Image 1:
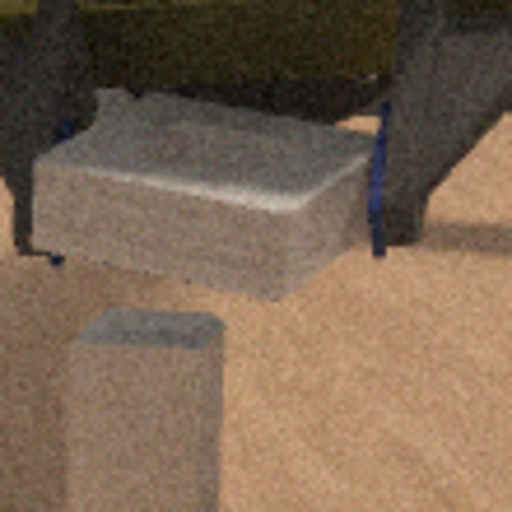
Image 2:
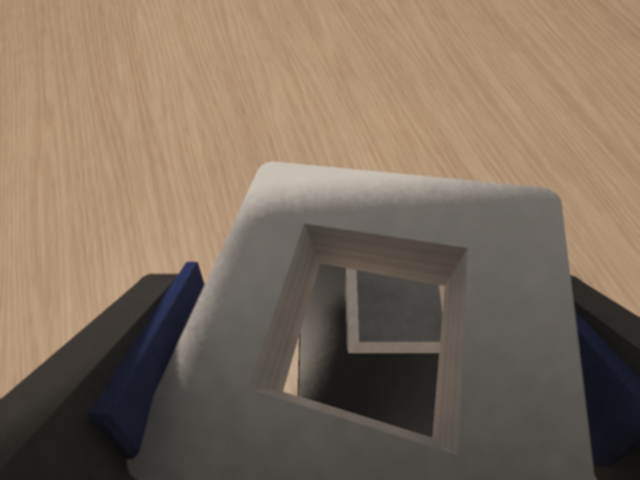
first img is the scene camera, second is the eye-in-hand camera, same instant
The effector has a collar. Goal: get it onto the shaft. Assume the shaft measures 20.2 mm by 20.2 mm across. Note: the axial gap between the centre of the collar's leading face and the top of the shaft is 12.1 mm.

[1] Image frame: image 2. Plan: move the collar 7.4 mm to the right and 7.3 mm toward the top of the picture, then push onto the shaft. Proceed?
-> No. Swing the collar's back end 5.1 degrees to the right and 9.7 degrees toward the bottom of the picture, pivoting on its leading end. Turn it 13.8 degrees anticlockwise, as seen from its back end. Then make that move, and guide it straight on.
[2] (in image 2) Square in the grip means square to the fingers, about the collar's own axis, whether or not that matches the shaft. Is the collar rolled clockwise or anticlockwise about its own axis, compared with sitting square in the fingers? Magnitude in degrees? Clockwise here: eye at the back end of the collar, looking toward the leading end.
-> 14.9 degrees clockwise
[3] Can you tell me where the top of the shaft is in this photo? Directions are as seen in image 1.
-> (149, 319)
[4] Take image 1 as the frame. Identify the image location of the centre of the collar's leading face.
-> (208, 235)
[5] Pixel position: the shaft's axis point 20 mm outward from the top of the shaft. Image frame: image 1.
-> (153, 188)
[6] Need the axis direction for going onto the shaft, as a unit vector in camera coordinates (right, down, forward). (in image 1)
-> [0.02, 0.94, 0.34]
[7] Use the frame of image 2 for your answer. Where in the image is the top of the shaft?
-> (398, 298)
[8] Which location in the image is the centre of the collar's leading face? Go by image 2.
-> (367, 336)
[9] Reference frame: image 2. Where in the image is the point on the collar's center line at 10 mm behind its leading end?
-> (365, 321)
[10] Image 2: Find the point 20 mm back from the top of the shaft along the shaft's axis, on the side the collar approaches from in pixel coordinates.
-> (424, 278)
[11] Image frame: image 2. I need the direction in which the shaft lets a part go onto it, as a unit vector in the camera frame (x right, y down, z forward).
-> [0.07, 0.33, 0.94]
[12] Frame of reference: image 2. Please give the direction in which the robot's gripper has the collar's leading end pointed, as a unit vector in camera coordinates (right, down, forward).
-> [0.15, 0.48, 0.87]
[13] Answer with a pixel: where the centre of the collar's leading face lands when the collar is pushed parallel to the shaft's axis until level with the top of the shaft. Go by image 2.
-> (362, 337)
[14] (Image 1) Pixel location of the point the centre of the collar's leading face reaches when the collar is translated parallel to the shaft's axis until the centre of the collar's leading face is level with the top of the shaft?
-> (205, 313)
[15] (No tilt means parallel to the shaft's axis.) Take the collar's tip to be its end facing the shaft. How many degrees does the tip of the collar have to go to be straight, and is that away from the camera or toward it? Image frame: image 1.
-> 10.5°, toward the camera
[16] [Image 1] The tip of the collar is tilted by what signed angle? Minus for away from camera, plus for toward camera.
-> -10.5°
